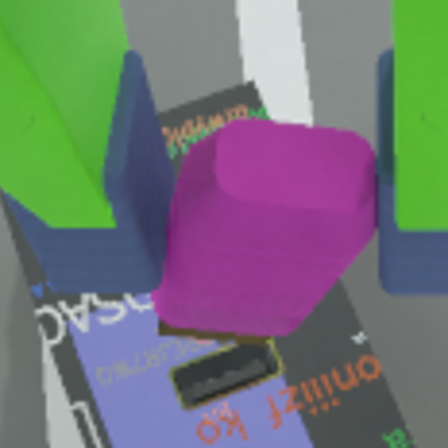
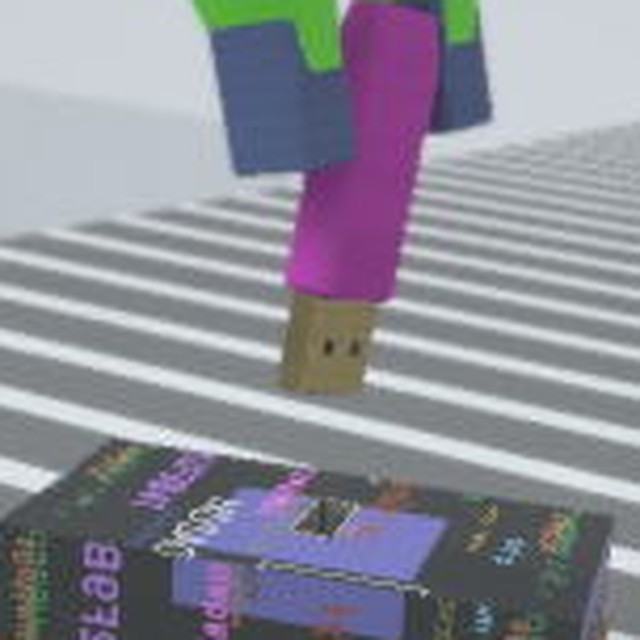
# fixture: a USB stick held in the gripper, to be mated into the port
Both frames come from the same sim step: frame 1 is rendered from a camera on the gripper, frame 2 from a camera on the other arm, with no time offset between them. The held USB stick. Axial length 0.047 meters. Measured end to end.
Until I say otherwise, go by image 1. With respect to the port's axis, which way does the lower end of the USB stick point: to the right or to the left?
left
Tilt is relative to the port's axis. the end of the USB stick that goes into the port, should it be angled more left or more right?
right
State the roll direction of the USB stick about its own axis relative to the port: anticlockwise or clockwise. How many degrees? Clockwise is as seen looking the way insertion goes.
clockwise, 24.8°
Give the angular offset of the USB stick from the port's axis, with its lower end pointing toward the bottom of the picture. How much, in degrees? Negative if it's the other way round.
-0.8
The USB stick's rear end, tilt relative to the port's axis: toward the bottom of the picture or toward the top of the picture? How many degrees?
down, 0.8°
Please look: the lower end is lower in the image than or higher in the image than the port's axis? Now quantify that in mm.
higher, 2.0 mm
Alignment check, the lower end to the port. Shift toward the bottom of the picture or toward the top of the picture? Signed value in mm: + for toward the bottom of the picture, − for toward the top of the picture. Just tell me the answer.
2.0
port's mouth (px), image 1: (225, 371)
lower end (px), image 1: (213, 320)
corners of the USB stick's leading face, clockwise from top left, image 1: (159, 295), (268, 306), (266, 346), (156, 335)
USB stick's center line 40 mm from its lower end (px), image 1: (278, 197)
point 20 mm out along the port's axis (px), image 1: (218, 331)
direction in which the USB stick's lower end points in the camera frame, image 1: [-0.28, 0.36, 0.89]
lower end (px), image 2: (319, 389)
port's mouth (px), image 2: (325, 517)
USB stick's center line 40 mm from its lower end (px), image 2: (383, 65)
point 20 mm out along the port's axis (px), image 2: (337, 365)
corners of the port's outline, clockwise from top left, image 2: (320, 499), (357, 505), (332, 537), (292, 530)
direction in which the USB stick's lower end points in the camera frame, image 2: [-0.20, 0.97, 0.16]
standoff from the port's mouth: 16.6 mm
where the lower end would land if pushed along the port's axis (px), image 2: (309, 514)
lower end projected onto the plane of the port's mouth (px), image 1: (220, 355)
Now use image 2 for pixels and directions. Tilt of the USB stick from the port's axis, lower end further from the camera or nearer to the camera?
nearer
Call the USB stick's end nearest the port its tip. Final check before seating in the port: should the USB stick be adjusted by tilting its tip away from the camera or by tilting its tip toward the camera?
It should be adjusted by tilting its tip 7.3° away from the camera.
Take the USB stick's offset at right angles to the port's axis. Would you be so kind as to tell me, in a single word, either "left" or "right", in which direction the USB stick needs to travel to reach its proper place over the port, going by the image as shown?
right
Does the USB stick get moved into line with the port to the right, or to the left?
right
